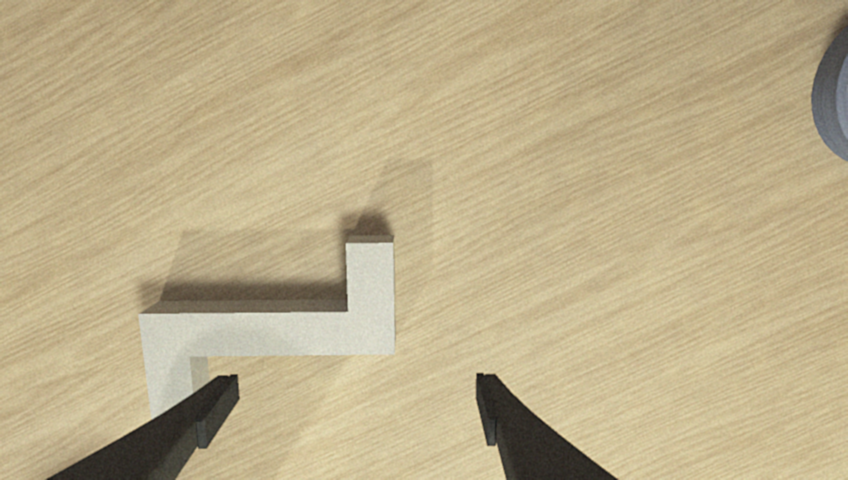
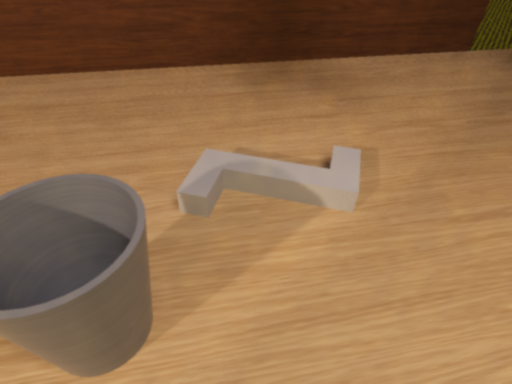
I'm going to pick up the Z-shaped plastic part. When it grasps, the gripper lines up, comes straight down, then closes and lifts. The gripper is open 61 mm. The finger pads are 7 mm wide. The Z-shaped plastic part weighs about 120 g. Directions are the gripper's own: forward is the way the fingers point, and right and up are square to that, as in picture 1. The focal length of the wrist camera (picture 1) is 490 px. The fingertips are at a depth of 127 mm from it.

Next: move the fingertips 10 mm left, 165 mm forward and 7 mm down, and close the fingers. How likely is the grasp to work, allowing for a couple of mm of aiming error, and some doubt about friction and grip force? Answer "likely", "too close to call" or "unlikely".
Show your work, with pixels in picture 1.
Open fingertips: (321, 259) and (424, 259)
Their height above the table: 3 mm
Way in: clear.
The fingers overlap it by 20 mm from their tips.
Width at the pads: 25 mm
Once gripped, the pads press on it head-on.
Weight: about 120 g
Center of mass: (273, 326), 71 mm horizontally from the middle of where it's gripped
The pads can hold that.
Answer: likely

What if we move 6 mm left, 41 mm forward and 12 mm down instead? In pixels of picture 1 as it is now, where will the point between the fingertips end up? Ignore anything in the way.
(354, 357)

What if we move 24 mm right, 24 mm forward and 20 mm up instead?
(446, 285)

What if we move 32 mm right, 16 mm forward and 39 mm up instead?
(478, 226)

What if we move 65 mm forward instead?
(376, 303)
